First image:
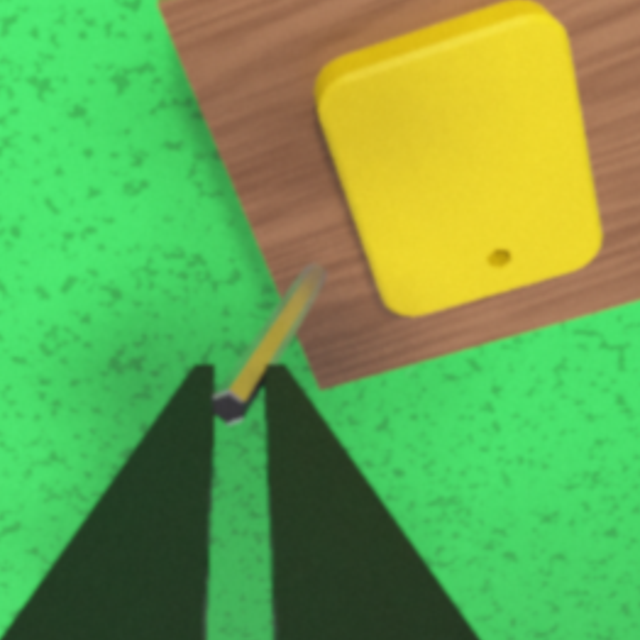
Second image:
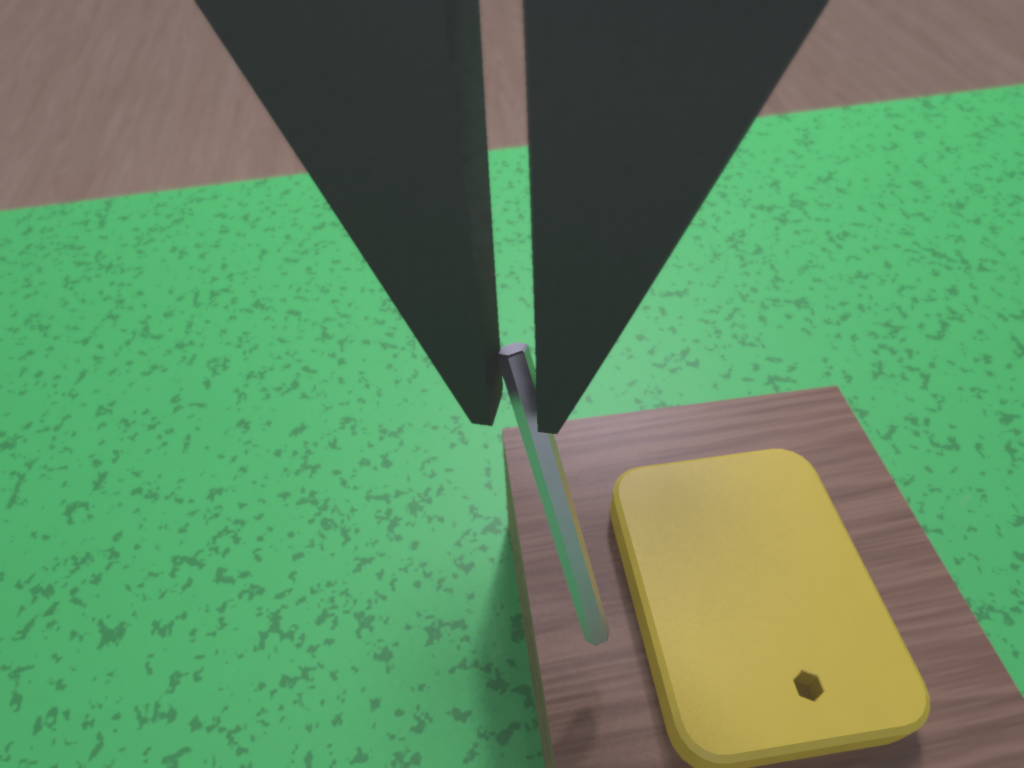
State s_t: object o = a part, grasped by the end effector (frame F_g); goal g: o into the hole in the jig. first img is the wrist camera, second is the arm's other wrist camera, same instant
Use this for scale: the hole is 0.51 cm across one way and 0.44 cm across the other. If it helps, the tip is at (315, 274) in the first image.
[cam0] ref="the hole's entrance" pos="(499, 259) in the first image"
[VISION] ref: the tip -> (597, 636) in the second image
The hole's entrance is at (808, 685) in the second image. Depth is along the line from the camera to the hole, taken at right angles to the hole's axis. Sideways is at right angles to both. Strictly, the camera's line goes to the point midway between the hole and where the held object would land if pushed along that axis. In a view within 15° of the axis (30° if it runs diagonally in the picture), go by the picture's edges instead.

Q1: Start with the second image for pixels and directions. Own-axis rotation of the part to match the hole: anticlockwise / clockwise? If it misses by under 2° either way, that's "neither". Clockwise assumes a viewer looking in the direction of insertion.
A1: Anticlockwise
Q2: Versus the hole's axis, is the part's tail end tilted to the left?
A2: Yes
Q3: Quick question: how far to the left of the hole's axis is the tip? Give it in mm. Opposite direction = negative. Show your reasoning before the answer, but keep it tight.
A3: Tip at (597, 636), hole at (808, 685)
Gap along the axis ≈ 3.6 mm
Pushed straight in, it lands at (596, 643)
Its miss has a component of 204.9 px to the left
Scale that way ≈ 6.2 px/mm
Offset = 204.9 / 6.2 = 33.0 mm
So: 33.0
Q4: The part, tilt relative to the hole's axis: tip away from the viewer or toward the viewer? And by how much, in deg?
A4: Toward, 10°
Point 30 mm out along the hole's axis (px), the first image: (556, 368)
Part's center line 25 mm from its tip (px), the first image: (286, 318)
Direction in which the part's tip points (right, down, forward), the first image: [0.28, -0.13, 0.95]
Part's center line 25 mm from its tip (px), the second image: (565, 527)
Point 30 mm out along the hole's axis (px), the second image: (877, 623)
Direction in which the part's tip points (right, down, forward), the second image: [0.26, 0.87, 0.43]
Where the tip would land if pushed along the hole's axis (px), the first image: (313, 262)
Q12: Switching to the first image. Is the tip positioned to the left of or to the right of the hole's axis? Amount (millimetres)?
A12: Left, 34.6 mm
